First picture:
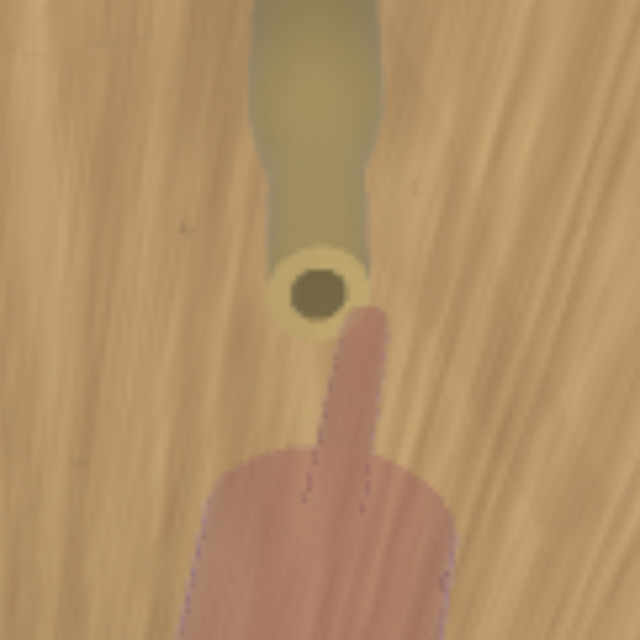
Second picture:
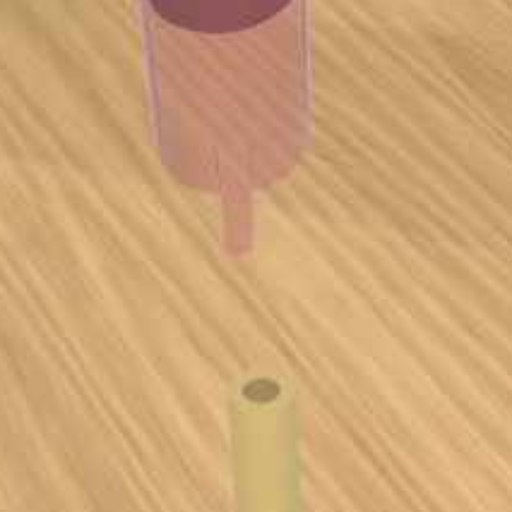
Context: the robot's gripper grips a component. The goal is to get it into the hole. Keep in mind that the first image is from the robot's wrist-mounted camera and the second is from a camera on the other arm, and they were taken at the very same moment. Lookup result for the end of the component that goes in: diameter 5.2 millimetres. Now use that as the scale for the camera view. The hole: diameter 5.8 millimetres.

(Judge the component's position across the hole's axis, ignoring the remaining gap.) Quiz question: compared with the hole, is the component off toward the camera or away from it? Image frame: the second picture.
Away from it

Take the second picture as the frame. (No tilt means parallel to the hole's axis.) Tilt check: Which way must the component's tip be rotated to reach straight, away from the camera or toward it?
The tip must be rotated 15.1° toward the camera.

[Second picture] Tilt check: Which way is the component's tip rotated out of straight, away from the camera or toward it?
The tip is rotated 15.1° away from the camera.

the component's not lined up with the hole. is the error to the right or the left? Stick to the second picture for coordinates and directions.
to the left

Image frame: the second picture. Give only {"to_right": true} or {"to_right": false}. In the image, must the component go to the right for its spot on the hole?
{"to_right": true}
